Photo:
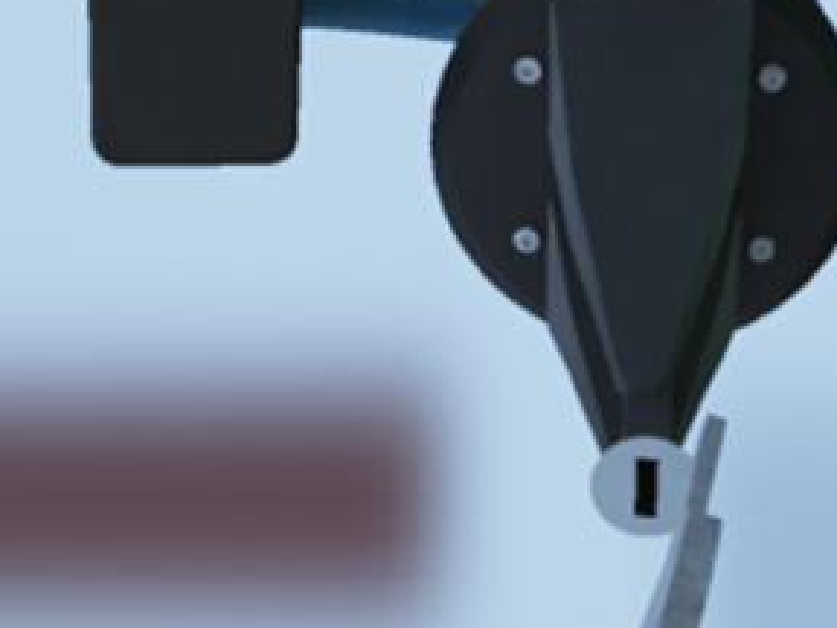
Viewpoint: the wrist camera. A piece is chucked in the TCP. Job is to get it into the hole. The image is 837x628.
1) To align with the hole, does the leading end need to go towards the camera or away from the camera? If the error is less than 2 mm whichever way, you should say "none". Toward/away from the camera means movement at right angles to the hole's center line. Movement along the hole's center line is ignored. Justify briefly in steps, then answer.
Leading end at [711, 429], hole at [646, 487]
Gap along the axis ≈ 1.0 mm
Pushed straight in, it lands at [711, 425]
Its miss has a component of 62.0 px towards the camera
Scale that way ≈ 7.68 px/mm
Offset = 62.0 / 7.68 = 8.1 mm
Final answer: Away
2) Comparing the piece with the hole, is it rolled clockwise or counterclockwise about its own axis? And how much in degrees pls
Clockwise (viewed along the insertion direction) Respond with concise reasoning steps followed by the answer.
Across its leading end, its midline runs from [702, 426] to [720, 433]
Matched to the hole, that would run from [702, 428] to [721, 431]
So it's rolled about 15° clockwise
Final answer: Clockwise, 15 deg
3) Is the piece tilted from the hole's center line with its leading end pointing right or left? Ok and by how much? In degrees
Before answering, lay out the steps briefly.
Leading end at [711, 429]
30 mm back along its center line: [673, 586]
If it were straight, that would be at [722, 595]
The difference has a component of 48.7 px left
At about 10.75 px/mm, that's 48.7 / 10.75 = 4.5 mm
Its tail end leans asin(4.5 / 30) = 9° that way, so its leading end points right
Final answer: Right, 9 deg
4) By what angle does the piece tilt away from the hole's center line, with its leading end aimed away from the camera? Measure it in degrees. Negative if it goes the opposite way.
+1
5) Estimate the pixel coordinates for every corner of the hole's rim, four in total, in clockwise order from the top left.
[635, 457], [659, 458], [656, 517], [633, 516]
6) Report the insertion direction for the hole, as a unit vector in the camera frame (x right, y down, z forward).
[0.07, -0.31, 0.95]
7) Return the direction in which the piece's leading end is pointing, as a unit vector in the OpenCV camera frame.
[0.22, -0.28, 0.93]
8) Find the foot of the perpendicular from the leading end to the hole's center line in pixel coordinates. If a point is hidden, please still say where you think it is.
[646, 492]
